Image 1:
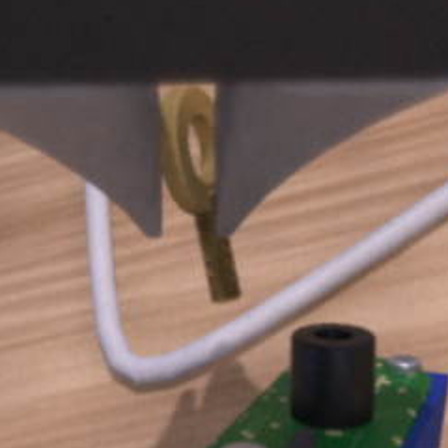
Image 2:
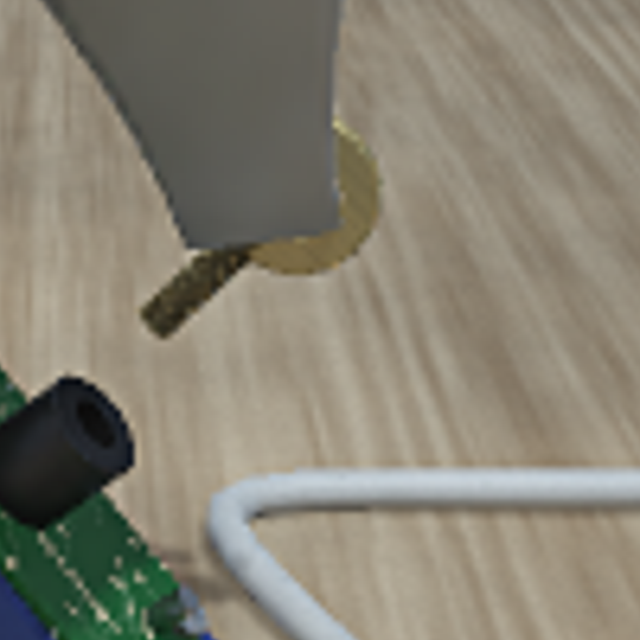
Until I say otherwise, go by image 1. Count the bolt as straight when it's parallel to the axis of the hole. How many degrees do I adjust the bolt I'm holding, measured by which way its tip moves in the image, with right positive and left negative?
-11°

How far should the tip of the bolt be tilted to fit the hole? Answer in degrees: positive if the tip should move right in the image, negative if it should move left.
-11°

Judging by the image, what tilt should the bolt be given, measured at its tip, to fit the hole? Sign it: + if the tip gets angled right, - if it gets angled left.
-11°

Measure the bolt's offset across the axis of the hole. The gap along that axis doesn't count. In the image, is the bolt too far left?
Yes

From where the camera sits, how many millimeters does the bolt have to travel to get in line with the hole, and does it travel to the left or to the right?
16.2 mm, to the right

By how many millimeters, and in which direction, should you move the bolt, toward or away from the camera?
1.5 mm toward the camera

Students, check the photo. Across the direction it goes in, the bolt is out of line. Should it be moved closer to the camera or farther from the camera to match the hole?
Closer
